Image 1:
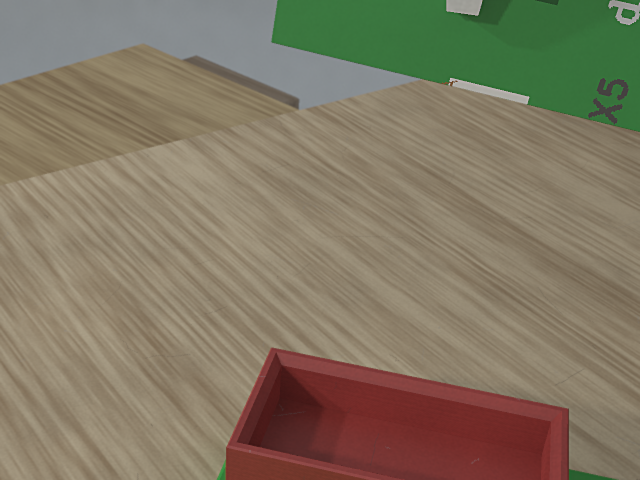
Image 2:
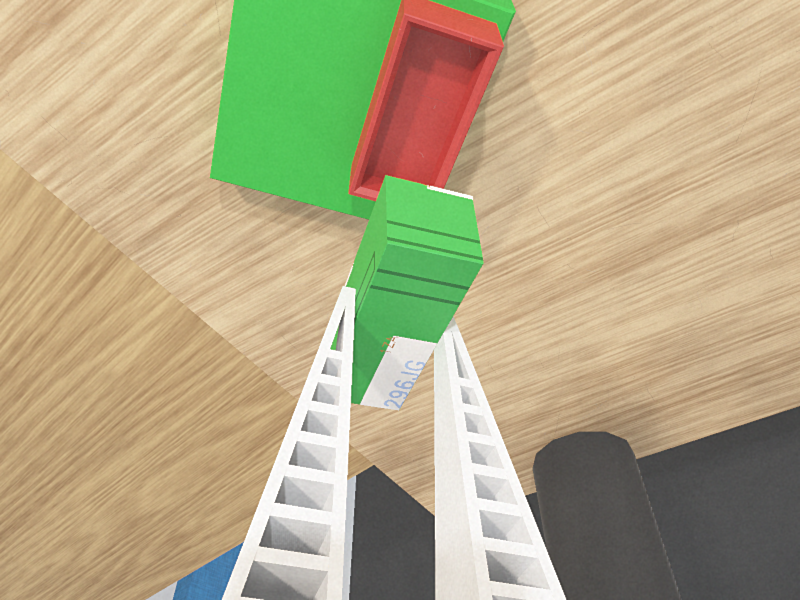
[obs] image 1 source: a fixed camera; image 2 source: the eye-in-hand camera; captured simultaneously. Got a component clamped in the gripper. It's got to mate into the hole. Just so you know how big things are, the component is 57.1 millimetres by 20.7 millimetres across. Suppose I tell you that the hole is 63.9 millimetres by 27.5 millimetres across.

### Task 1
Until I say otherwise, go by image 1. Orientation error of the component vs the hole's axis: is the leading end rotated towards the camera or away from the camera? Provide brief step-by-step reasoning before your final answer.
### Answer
Leading end at (458, 66)
10 mm back along its center line: (473, 5)
If it were straight, that would be at (467, 5)
The difference has a component of 1.1 px away from the camera
At about 1.96 px/mm, that's 1.1 / 1.96 = 0.6 mm
Its back end leans asin(0.6 / 10) = 3° that way, so its leading end points towards the camera
=> Towards
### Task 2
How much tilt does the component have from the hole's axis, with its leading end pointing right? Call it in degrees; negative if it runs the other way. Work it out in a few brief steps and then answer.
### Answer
Leading end at (458, 66)
10 mm back along its center line: (473, 5)
If it were straight, that would be at (467, 5)
The difference has a component of 5.9 px right
At about 6.5 px/mm, that's 5.9 / 6.5 = 0.9 mm
Its back end leans asin(0.9 / 10) = 5° that way, so its leading end points left
=> -5
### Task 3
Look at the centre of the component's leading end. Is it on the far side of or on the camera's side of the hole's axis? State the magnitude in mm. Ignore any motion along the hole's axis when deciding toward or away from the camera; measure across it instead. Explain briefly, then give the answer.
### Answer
Image 1: leading end at (458, 66), hole at (405, 426)
Image 2: leading end at (391, 271), hole at (419, 126)
Let g be the gap along the axis, d the offset away from image 1's camera, and s the offset to the right in image 1
s ≈ -1.1 mm
In image 1 it looks 57.3 mm out along the axis: 0.73 g + 0.68 d = 57.3
In image 2 it looks -9.0 mm across the axis (right is positive): 0.94 d - 0.33 s = -9.0
Solving: g = 87.8 mm, d = -10.0 mm
=> Camera's side, 10.0 mm
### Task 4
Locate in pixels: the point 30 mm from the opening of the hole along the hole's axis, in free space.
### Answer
(423, 317)
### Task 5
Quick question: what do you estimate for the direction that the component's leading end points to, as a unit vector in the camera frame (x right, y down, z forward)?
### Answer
[-0.17, 0.85, 0.49]
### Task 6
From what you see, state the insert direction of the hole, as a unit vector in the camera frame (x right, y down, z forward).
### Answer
[-0.07, 0.84, 0.53]
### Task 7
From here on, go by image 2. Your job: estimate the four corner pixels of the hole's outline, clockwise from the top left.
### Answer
(411, 28), (489, 54), (426, 207), (359, 189)
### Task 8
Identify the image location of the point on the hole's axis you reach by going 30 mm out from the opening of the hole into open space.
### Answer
(421, 169)
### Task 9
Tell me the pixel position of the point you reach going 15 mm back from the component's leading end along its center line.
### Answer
(393, 316)
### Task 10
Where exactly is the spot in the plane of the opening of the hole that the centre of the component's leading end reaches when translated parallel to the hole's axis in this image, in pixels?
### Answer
(394, 117)
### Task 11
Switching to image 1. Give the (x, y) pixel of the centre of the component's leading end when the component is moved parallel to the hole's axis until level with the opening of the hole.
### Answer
(395, 456)
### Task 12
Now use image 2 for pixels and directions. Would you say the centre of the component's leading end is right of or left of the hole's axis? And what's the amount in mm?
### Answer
Left, 9.1 mm
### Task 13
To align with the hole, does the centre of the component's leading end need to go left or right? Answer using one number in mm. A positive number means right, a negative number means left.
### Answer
9.1
